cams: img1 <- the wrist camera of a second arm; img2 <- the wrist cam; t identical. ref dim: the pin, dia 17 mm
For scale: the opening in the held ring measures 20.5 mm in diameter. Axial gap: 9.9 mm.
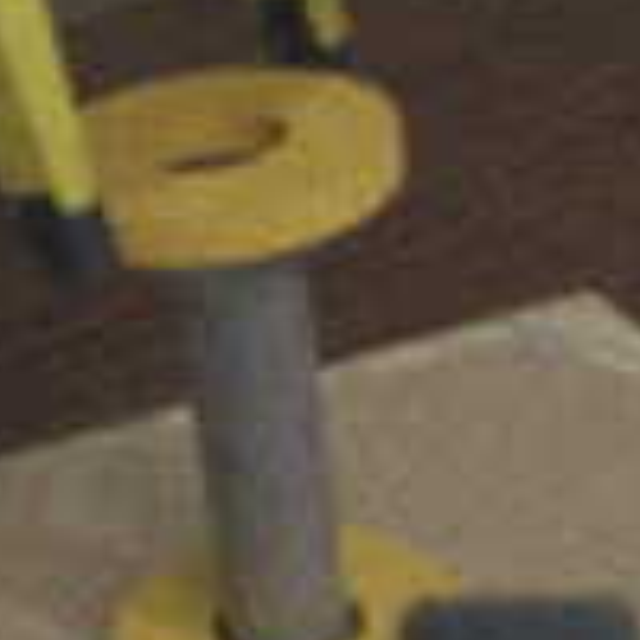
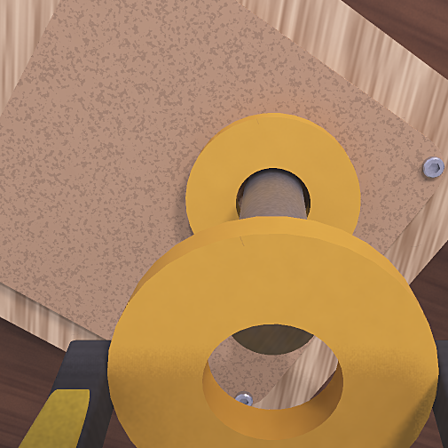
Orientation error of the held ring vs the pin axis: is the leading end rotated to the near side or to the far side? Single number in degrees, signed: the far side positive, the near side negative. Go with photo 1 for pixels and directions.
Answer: 0
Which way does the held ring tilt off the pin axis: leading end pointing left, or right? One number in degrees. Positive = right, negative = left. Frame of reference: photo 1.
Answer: 0
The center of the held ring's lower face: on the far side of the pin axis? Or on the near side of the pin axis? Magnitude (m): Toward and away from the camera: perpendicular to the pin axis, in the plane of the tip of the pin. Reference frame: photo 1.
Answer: Far side, 0.001 m
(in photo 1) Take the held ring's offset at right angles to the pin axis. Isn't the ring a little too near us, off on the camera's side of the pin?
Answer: No
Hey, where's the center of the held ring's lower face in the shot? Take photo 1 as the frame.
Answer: [215, 184]
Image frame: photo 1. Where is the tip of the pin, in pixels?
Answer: [235, 257]
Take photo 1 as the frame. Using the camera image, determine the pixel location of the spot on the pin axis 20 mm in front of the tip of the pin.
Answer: [214, 113]
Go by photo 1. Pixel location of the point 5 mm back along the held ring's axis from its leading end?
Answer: [210, 148]
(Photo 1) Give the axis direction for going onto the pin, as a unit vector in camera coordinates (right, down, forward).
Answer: [0.16, 0.95, 0.25]
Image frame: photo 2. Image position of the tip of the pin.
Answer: [272, 313]
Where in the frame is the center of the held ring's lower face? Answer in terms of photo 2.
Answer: [273, 357]
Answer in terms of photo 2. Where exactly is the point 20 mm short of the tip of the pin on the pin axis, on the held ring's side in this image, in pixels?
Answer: [272, 394]
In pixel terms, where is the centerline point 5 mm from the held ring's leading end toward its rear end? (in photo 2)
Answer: [272, 378]
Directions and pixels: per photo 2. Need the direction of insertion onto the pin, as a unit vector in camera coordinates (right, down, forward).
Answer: [0.00, -0.32, 0.95]
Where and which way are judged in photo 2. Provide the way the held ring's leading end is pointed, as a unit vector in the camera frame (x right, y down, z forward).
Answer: [0.00, -0.33, 0.94]
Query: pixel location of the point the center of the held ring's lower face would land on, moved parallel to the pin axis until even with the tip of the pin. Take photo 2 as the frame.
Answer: [273, 320]
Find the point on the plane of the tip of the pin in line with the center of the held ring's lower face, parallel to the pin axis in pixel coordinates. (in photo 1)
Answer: [225, 255]
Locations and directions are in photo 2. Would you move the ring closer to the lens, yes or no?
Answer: Yes
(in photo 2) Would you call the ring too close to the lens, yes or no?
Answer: No
